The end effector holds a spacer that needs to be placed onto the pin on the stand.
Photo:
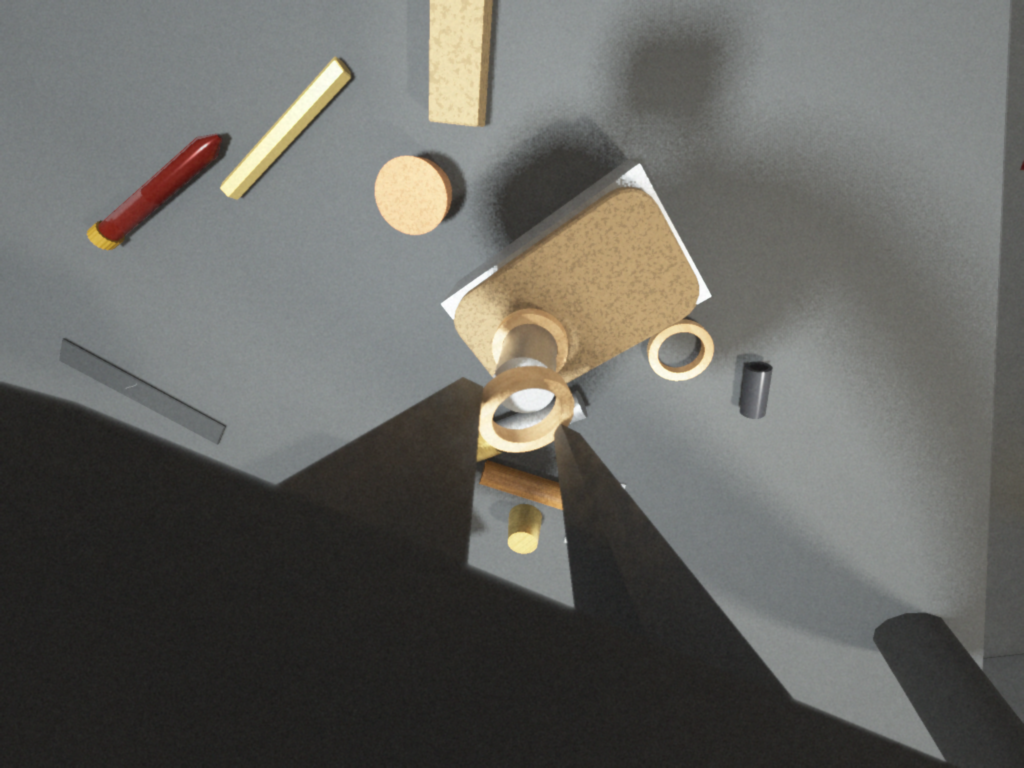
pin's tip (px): [523, 386]
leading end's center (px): [522, 403]
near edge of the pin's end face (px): [528, 357]
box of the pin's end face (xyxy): [492, 357, 555, 412]
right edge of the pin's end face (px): [554, 391]
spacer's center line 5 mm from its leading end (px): [526, 414]
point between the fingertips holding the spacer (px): [518, 409]
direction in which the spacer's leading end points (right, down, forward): [-0.22, -0.62, 0.75]
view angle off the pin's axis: 29 deg
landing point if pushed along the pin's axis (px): [525, 383]
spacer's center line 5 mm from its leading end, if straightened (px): [521, 412]
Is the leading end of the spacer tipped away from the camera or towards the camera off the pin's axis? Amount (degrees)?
towards, 8 deg
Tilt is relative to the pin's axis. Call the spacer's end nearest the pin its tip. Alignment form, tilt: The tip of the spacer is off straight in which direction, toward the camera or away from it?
The tip is off straight by 8° toward the camera.
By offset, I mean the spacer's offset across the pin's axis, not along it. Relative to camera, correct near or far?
Far
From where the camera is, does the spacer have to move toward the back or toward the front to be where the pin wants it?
back
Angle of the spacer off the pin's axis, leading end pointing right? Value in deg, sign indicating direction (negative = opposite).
-20
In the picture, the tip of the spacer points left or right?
left
